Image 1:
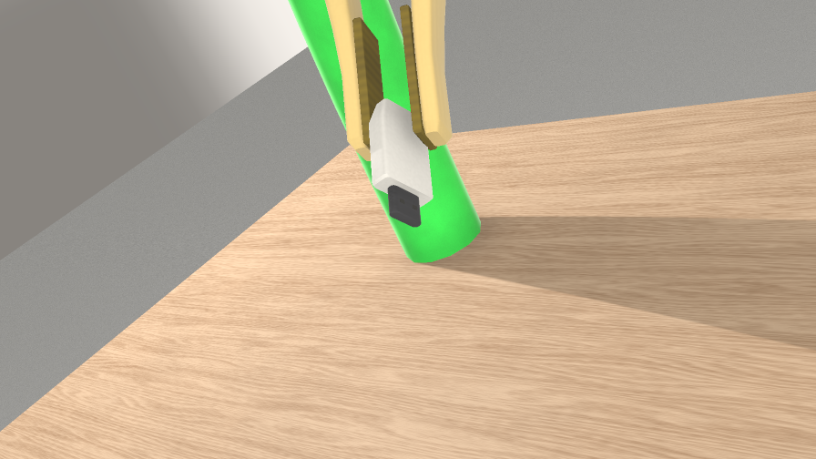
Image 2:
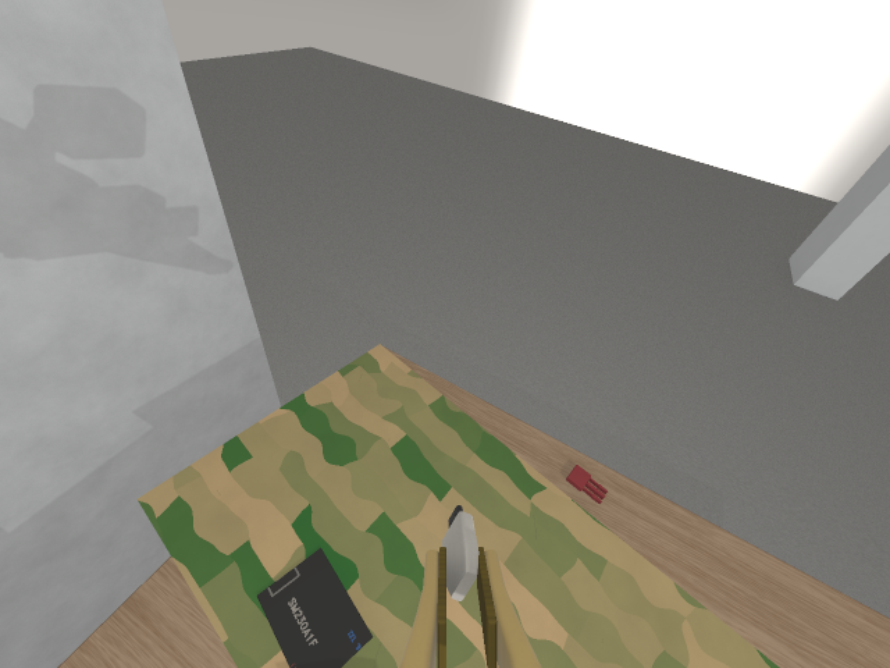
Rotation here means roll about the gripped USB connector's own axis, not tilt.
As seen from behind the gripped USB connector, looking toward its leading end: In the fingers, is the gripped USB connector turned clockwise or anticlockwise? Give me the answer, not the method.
clockwise
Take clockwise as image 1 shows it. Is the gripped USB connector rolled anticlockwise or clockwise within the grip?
anticlockwise
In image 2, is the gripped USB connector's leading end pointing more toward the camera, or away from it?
away
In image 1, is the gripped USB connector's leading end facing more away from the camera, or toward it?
toward
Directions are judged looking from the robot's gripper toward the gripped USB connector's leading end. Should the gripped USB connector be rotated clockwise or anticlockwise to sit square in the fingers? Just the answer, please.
anticlockwise
